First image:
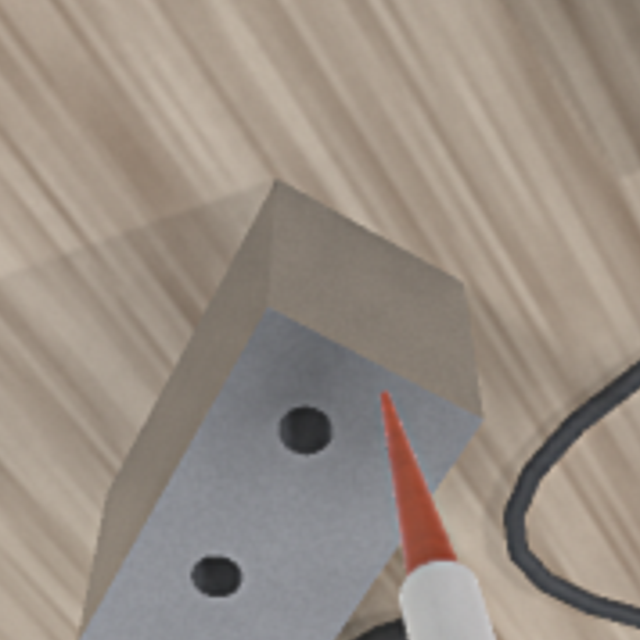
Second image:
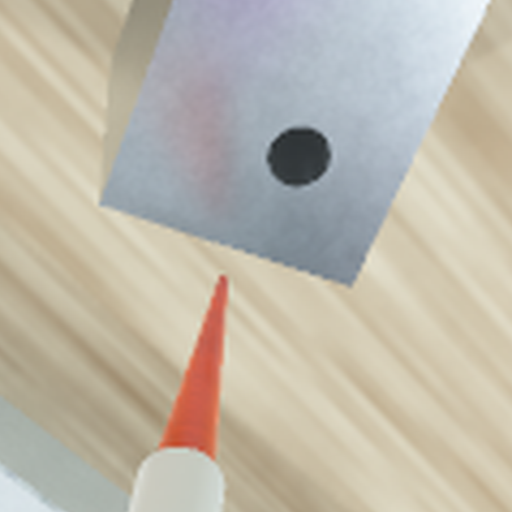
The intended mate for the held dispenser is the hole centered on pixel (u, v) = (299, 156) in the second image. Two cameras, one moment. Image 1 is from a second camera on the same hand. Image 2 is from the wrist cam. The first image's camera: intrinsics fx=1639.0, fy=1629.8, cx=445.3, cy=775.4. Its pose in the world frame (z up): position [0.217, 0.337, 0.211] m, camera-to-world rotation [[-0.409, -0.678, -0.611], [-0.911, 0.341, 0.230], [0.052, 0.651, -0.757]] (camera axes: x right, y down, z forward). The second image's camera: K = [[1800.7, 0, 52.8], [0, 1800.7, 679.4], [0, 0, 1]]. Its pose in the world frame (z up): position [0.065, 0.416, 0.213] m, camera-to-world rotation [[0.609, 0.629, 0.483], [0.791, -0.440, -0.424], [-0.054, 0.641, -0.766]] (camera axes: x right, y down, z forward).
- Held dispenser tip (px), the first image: (384, 396)
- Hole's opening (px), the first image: (305, 430)
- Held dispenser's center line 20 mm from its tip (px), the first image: (411, 492)
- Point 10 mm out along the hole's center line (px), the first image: (304, 474)
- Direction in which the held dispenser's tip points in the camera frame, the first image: [-0.16, -0.66, 0.73]
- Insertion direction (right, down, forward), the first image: [-0.05, -0.65, 0.76]
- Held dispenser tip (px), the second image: (223, 280)
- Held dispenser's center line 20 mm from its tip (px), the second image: (202, 379)
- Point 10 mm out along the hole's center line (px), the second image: (304, 200)
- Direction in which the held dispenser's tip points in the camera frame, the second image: [0.17, -0.63, 0.76]
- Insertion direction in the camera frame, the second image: [0.05, -0.64, 0.77]
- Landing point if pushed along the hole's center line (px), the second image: (222, 246)
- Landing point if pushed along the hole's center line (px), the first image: (383, 365)

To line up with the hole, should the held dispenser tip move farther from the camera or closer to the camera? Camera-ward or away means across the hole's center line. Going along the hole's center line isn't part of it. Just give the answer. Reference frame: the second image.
Closer

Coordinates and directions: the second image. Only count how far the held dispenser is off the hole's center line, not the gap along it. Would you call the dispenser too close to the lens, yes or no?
No

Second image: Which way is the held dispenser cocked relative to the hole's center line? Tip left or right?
Right

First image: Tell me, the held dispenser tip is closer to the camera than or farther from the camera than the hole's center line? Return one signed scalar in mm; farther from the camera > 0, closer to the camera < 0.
-8

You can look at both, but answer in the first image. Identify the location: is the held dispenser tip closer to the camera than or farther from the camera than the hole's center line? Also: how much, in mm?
8 mm closer
